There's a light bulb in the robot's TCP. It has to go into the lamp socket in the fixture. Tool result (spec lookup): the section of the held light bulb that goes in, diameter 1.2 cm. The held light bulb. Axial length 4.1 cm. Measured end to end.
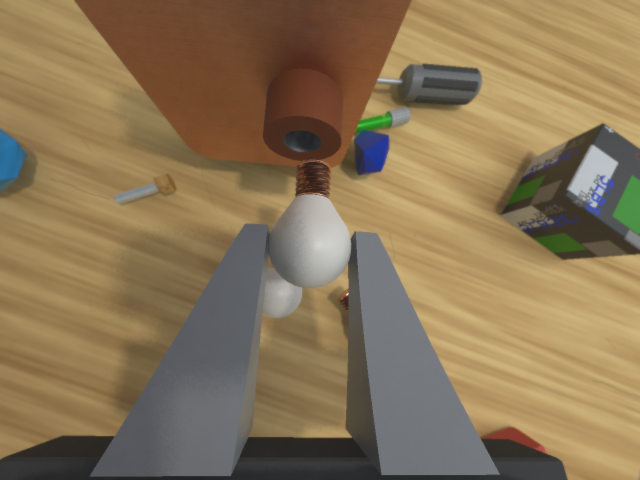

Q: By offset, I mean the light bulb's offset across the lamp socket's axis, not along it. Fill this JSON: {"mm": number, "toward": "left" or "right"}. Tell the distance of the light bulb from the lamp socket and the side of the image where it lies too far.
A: {"mm": 4.5, "toward": "right"}
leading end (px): [313, 167]
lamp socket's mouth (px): [302, 142]
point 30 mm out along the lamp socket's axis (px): [296, 226]
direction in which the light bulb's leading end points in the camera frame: [0.05, -0.99, 0.15]
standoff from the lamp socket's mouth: 9.1 mm
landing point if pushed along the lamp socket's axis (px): [315, 142]
